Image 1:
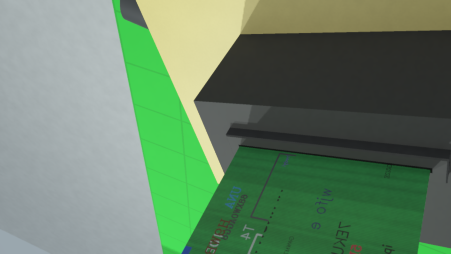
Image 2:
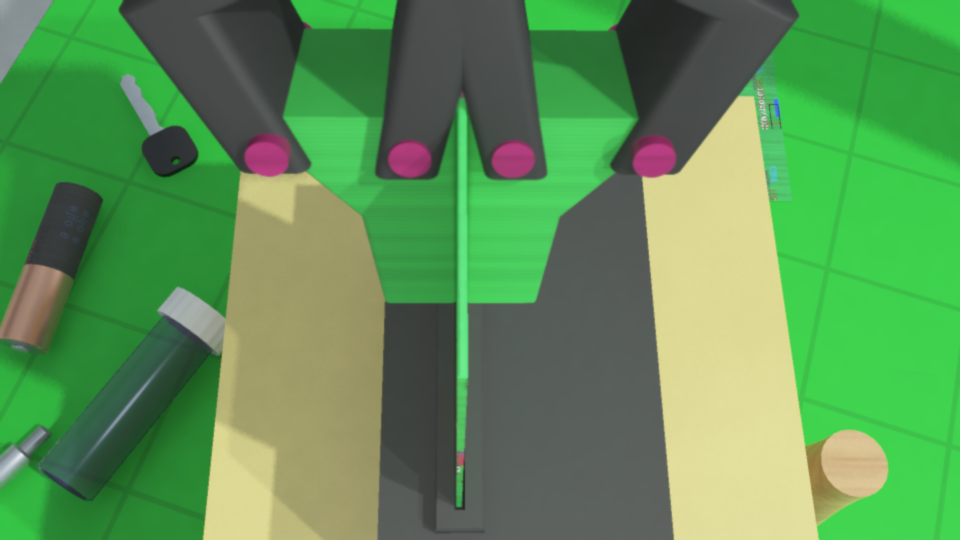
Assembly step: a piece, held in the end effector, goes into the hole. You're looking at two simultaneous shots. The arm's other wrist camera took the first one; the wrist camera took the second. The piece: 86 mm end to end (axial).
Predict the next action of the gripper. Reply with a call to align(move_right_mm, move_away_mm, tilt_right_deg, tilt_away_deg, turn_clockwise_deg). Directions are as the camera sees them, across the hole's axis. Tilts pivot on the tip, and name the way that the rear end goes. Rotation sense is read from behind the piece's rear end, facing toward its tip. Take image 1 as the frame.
align(0.1, 0.1, 0, 0, 0)
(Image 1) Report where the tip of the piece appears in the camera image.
(324, 157)
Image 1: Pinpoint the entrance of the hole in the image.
(325, 157)
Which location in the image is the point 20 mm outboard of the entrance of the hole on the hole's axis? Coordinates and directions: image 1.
(304, 214)
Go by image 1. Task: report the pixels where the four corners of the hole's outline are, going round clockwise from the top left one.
(239, 144), (430, 168), (430, 172), (241, 148)
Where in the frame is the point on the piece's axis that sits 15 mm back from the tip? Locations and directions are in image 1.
(309, 199)
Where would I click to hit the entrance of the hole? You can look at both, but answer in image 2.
(459, 361)
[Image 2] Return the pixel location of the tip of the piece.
(458, 361)
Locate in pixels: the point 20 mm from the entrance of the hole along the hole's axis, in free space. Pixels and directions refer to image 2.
(459, 328)
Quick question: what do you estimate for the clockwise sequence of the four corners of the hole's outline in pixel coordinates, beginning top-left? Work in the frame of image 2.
(454, 232), (463, 232), (464, 507), (454, 507)
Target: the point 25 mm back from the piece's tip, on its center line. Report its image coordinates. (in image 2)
(459, 318)
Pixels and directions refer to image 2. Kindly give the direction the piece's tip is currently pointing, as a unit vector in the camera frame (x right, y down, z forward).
[-0.03, 0.38, 0.92]
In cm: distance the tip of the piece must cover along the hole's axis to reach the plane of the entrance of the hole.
0.02 cm
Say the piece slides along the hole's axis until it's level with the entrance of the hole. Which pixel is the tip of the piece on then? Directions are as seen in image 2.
(458, 361)
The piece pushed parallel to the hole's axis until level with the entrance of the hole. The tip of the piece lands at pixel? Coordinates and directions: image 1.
(324, 157)
